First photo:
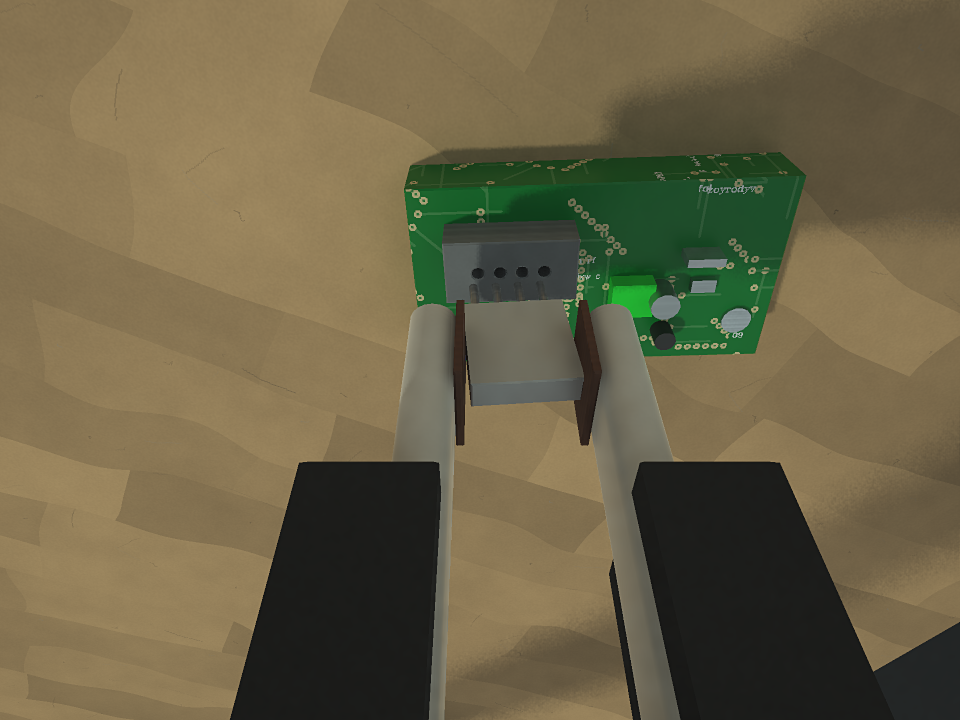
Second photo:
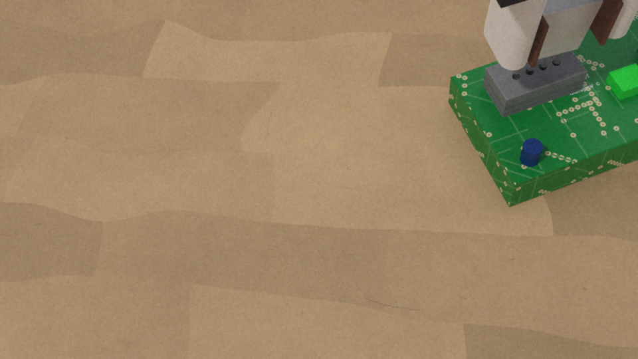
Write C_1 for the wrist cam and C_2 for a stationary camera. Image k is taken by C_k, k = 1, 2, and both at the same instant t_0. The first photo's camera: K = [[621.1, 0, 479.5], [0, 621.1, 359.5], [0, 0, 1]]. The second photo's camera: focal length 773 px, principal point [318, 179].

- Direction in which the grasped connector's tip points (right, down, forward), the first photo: [-0.08, -0.68, 0.73]
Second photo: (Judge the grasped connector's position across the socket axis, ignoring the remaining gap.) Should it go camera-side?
No.
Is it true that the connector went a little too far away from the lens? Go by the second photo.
No
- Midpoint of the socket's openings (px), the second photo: [536, 69]
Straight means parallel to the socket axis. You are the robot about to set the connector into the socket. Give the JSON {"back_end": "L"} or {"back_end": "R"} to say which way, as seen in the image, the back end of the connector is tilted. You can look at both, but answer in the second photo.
{"back_end": "R"}
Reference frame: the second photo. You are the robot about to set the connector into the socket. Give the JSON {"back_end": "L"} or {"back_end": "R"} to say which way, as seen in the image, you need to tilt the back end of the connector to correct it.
{"back_end": "L"}
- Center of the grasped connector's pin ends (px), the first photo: [506, 285]
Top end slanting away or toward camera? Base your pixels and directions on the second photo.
toward
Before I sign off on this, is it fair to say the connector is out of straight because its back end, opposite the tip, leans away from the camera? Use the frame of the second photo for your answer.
No
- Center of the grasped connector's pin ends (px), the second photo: [536, 66]
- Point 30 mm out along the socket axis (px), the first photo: [516, 350]
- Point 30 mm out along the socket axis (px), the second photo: [551, 8]
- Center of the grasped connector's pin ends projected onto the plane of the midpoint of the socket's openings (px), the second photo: [535, 72]
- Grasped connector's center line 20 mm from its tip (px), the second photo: [554, 29]
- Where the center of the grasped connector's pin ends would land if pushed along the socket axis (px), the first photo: [506, 278]
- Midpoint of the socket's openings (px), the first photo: [511, 273]
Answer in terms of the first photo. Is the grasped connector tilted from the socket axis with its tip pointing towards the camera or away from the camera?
Towards
